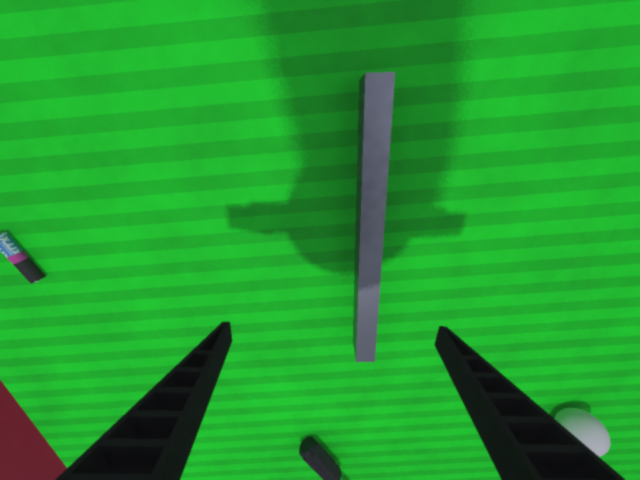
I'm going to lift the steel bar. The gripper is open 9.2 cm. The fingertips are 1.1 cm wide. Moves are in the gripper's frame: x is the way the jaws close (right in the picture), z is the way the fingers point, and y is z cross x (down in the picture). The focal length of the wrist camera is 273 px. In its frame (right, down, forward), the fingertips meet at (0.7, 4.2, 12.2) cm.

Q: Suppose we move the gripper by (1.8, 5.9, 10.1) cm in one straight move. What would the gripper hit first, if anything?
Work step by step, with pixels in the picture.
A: Path of the gripper's tip: (334, 333) to (345, 305)
Height above the table: 10.9 cm to 0.7 cm
Nothing is in the way.
Answer: Nothing

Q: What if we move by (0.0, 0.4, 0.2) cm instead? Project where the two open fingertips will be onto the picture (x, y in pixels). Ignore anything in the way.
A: (234, 335) and (433, 339)

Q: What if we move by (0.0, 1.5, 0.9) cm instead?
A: (239, 342) and (423, 346)

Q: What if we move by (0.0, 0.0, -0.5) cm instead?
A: (227, 340) and (441, 344)

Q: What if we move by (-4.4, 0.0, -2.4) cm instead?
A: (88, 375) and (343, 379)

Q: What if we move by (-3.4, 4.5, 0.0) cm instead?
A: (171, 399) and (352, 402)

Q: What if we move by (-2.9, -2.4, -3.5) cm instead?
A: (87, 348) and (404, 354)

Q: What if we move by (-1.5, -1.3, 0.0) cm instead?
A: (193, 305) and (408, 310)
